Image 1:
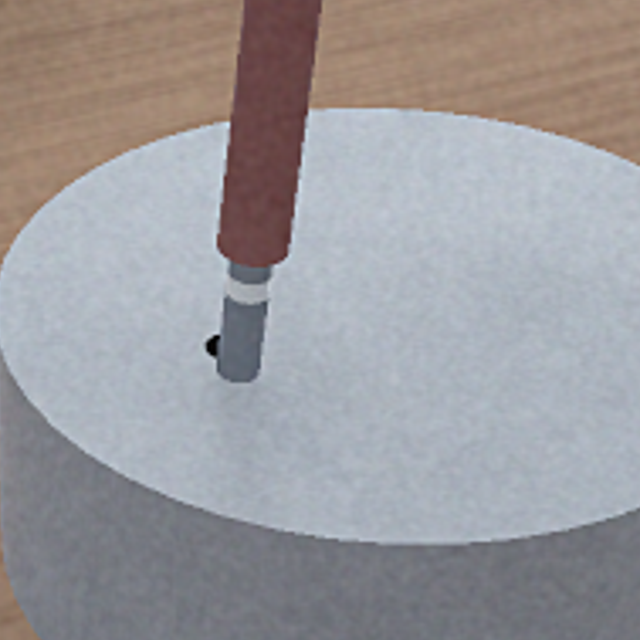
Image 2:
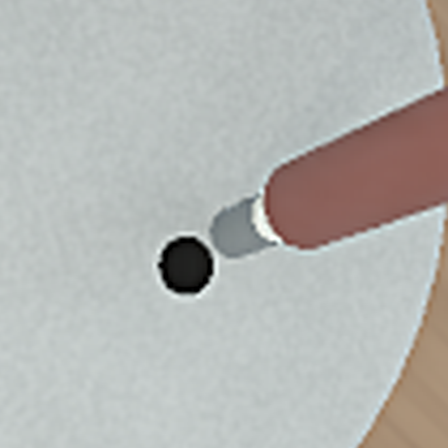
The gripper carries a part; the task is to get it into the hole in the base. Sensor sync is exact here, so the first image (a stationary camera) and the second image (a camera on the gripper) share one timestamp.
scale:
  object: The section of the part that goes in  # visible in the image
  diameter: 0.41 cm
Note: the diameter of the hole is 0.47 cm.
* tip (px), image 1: (237, 371)
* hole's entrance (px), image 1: (228, 346)
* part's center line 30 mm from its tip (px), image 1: (271, 92)
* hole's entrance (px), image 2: (186, 265)
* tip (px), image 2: (232, 233)
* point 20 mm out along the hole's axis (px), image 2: (293, 249)
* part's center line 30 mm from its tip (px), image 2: (408, 161)
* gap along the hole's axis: 0.3 mm
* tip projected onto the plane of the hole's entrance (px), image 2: (231, 233)
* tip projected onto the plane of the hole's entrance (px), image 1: (237, 373)
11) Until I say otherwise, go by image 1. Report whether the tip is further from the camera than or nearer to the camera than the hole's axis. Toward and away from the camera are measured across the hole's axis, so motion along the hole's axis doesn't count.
nearer
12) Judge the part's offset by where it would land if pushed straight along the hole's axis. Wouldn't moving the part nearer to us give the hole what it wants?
No
